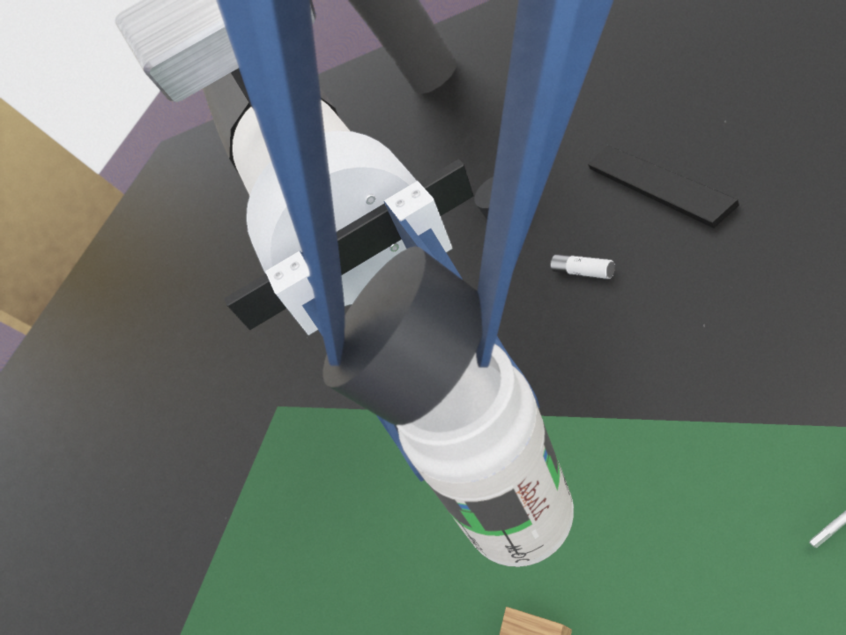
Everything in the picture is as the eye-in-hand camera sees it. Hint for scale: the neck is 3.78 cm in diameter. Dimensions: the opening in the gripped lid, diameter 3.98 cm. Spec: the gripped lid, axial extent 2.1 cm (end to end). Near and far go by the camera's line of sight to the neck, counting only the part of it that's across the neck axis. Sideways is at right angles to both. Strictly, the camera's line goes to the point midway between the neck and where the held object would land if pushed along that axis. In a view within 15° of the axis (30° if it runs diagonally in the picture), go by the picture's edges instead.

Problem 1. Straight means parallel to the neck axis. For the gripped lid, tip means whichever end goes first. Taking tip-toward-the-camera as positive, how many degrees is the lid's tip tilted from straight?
19 degrees

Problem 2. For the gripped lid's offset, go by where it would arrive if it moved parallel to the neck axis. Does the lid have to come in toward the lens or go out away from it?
in

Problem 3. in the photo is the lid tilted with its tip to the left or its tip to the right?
right

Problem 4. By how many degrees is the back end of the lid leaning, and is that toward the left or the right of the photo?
25°, toward the left.

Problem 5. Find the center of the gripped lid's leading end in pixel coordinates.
(431, 355)

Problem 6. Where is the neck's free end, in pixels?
(448, 385)

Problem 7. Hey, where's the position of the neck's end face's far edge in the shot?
(427, 346)

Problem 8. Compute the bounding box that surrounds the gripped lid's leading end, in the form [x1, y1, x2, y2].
[383, 289, 487, 426]

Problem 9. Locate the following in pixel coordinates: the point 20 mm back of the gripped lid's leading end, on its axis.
(374, 316)

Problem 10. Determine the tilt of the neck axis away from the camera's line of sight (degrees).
40°

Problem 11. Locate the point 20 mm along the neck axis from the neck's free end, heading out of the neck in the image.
(425, 342)

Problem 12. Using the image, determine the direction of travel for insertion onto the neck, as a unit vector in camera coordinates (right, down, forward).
[0.35, 0.64, 0.69]

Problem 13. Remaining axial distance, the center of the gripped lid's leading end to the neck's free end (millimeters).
12.2 mm

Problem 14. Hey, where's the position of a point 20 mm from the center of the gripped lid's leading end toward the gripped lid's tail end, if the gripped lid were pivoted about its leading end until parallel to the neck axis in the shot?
(405, 307)

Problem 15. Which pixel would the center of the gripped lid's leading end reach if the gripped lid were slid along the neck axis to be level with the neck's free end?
(445, 380)

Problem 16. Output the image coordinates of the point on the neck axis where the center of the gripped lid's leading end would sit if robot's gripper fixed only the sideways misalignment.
(434, 360)

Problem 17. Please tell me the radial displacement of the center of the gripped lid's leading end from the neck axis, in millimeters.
2.1 mm

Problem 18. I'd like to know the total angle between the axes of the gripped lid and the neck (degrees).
31°
